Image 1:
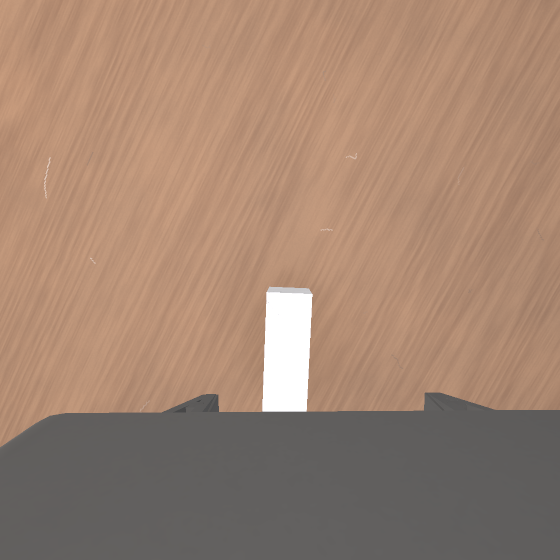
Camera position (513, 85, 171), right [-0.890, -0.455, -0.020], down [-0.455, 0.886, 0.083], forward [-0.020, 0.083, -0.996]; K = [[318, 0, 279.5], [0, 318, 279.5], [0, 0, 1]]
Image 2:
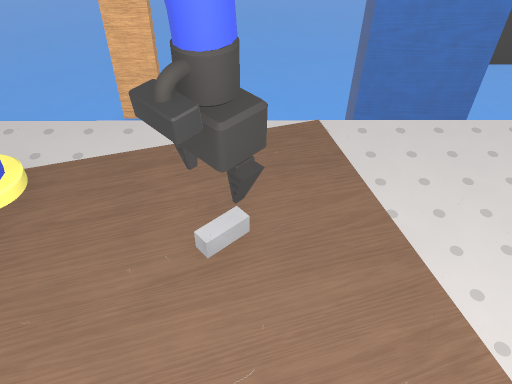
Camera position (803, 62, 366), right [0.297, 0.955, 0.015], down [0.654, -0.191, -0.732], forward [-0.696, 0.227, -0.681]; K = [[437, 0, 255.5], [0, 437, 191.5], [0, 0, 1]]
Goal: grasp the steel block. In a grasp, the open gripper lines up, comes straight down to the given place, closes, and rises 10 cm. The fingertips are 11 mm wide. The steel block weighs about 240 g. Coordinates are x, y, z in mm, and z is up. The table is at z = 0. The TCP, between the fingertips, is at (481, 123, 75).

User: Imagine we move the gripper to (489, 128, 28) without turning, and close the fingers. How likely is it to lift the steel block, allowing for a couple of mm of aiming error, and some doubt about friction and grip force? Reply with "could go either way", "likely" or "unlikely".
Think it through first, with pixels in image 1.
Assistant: Open fingertips: (220, 360) and (359, 359)
Their height above the table: 28 mm
Way in: clear.
Between the pads: nothing. They close 4 mm short of it.
Answer: unlikely

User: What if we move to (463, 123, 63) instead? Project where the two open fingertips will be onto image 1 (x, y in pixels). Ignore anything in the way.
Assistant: (272, 416) and (454, 414)

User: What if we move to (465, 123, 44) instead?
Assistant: (269, 390) and (425, 388)

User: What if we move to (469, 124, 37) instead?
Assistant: (262, 380) and (410, 379)
